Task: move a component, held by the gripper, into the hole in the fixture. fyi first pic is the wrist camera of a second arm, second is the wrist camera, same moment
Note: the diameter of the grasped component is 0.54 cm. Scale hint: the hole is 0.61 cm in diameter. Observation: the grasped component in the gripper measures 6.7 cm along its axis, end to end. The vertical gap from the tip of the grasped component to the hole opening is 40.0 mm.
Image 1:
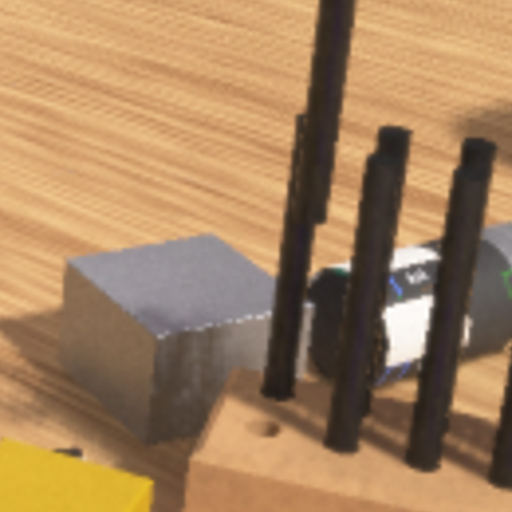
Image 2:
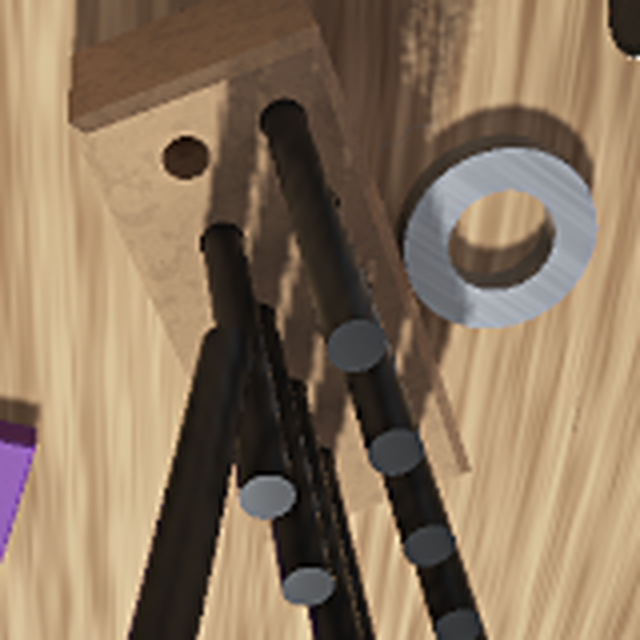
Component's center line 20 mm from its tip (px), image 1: (323, 114)
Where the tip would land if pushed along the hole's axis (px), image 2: (200, 176)
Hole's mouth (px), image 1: (263, 428)
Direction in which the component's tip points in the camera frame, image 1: [0.07, 0.79, 0.61]
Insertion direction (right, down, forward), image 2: [0.00, -0.47, 0.88]
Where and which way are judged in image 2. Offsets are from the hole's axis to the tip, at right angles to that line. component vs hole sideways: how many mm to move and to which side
1.4 mm, left
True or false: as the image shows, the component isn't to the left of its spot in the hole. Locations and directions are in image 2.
True
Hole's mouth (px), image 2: (186, 158)
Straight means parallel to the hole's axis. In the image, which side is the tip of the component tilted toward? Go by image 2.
Right
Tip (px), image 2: (227, 347)
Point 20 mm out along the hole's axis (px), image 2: (197, 231)
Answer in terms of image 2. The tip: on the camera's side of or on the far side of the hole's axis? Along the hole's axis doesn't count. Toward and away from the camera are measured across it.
Far side
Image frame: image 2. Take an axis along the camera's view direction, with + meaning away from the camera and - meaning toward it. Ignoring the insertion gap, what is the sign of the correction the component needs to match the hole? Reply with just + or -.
-
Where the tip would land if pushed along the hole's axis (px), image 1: (281, 429)
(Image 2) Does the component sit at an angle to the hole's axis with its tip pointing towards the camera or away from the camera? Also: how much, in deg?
5° towards
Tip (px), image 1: (309, 216)
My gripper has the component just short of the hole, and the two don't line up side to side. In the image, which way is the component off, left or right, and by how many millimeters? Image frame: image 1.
Right, 3.1 mm
